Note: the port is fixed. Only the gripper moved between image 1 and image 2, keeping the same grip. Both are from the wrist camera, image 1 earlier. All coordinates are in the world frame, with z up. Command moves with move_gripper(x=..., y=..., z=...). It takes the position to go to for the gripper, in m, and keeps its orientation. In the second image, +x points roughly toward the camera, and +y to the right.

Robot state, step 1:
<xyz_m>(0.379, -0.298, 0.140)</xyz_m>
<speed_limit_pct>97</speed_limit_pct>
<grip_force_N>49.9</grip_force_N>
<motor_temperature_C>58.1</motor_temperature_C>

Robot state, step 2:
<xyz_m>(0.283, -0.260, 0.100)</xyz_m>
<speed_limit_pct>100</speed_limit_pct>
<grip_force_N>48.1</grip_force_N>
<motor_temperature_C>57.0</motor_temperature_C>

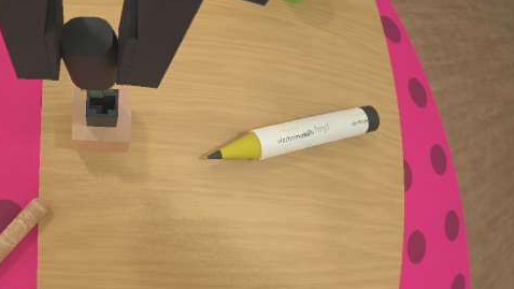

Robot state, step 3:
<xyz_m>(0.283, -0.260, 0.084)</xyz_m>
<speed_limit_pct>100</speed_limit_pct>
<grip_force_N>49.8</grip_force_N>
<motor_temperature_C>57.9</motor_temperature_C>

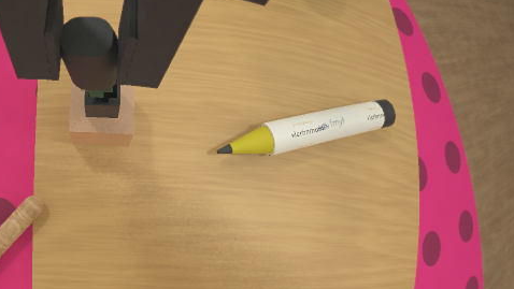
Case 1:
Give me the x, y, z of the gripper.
(0.283, -0.260, 0.084)
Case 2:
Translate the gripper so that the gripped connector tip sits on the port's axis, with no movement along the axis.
move_gripper(x=0.282, y=-0.258, z=0.084)
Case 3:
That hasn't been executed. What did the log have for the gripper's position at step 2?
(0.283, -0.260, 0.100)
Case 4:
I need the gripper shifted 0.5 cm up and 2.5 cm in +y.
move_gripper(x=0.283, y=-0.235, z=0.089)
